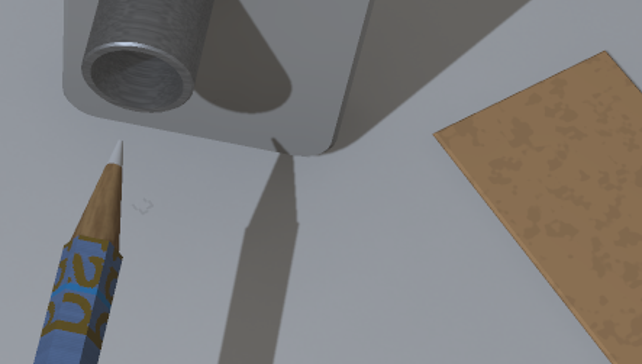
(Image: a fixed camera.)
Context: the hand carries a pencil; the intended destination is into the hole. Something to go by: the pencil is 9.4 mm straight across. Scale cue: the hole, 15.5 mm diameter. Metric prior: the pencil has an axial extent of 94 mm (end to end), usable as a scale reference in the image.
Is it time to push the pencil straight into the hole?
Yes. It's lined up and straight, so push it straight in.

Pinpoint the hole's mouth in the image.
[136, 79]

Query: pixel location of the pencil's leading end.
[120, 141]

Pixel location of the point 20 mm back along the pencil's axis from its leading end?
[94, 247]

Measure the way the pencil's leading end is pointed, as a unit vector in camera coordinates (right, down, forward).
[0.22, -0.85, 0.47]

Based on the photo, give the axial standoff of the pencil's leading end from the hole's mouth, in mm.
11.4

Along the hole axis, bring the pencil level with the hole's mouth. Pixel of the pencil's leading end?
[135, 84]
